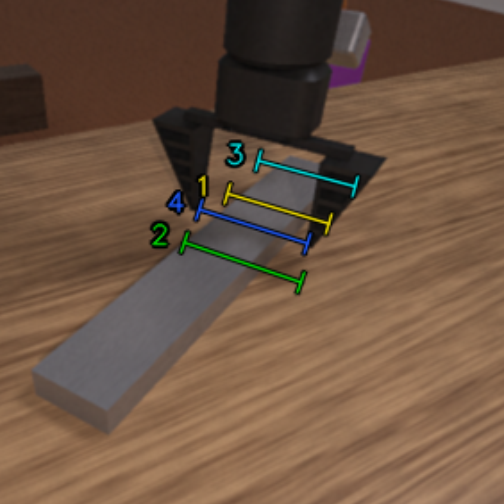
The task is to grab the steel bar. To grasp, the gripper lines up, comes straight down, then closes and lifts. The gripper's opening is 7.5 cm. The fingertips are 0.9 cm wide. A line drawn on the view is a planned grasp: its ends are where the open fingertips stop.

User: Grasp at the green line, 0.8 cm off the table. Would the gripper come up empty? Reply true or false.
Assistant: false
